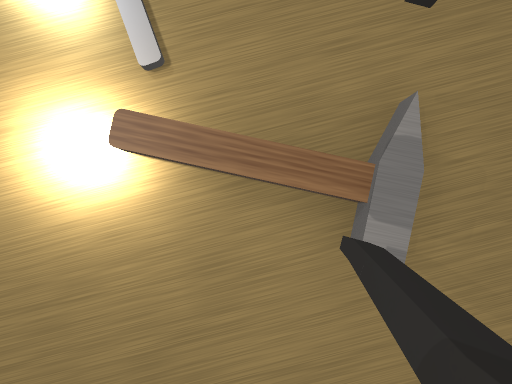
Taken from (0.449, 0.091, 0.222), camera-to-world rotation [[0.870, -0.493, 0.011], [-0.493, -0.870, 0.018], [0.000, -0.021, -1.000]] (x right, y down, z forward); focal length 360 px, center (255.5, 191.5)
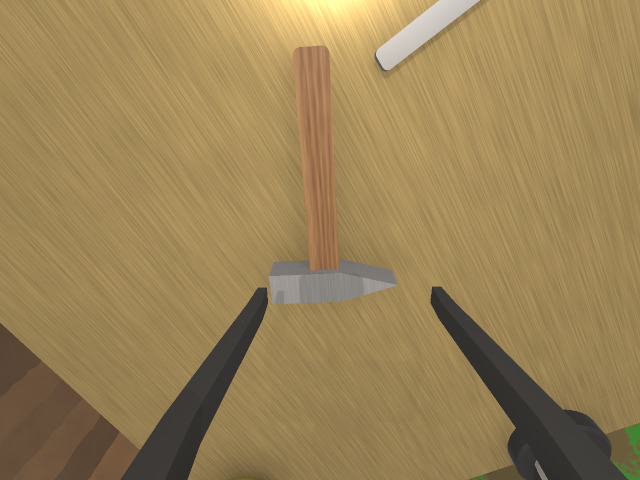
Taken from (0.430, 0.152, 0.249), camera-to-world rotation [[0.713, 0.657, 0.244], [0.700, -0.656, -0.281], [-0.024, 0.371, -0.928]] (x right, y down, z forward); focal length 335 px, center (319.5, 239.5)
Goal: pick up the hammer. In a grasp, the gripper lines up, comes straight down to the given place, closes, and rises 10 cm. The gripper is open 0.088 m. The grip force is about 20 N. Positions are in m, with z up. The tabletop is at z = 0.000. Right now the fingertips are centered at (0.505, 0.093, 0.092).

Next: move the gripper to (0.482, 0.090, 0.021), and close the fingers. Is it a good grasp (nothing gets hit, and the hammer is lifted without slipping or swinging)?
No

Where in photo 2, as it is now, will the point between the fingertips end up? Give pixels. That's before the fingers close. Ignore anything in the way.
(319, 226)

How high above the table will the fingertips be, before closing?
0.021 m
